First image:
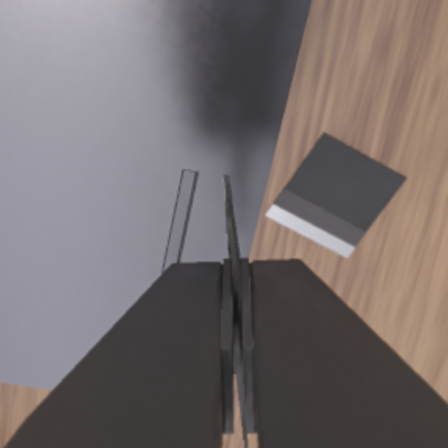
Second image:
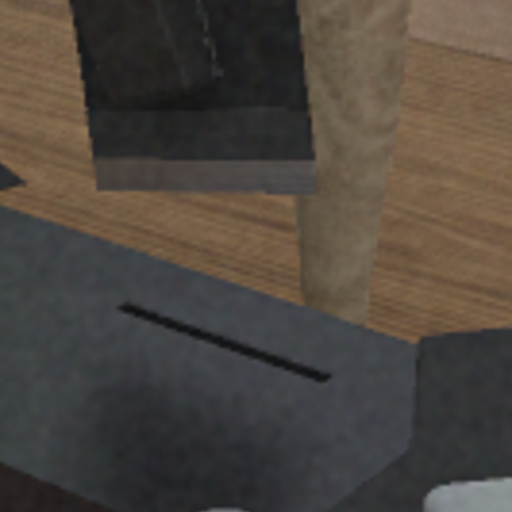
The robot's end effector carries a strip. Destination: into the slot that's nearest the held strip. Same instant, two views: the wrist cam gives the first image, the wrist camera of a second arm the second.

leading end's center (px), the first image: [229, 260]
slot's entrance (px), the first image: [174, 247]
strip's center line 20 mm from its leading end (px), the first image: [237, 319]
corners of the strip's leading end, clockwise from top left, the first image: [223, 177], [229, 176], [236, 340], [230, 341]
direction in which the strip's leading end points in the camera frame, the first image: [-0.05, -0.29, 0.96]
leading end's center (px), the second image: [205, 191]
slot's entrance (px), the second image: [220, 339]
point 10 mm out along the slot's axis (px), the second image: [221, 260]
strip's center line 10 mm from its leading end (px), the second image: [195, 109]
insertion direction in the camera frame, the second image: [-0.02, 0.92, 0.40]
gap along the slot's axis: 13.6 mm
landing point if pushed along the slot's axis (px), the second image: [204, 295]
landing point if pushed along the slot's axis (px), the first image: [229, 215]

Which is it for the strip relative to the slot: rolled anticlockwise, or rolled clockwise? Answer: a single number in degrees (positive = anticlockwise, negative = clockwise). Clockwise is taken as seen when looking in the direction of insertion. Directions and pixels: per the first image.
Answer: 13

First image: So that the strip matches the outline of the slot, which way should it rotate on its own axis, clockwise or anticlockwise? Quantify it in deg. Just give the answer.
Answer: 13° clockwise

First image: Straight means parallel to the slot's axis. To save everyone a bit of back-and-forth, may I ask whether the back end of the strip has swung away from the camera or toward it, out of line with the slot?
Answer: Toward

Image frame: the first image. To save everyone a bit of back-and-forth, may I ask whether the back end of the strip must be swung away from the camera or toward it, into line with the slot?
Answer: Away

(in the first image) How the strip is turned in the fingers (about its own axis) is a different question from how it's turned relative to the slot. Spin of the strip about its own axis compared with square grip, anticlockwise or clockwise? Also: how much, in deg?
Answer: 0°

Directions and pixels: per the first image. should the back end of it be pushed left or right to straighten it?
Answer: left

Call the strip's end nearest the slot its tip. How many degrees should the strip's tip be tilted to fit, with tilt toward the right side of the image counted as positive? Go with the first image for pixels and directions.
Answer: 2°

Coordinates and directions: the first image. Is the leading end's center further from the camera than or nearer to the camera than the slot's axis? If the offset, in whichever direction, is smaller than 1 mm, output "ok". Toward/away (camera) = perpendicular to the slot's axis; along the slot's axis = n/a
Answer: nearer

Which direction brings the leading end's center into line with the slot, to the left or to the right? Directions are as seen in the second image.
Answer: right

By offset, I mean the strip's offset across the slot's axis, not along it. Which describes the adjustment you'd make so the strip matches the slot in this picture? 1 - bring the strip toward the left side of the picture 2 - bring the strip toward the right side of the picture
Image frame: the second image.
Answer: 2
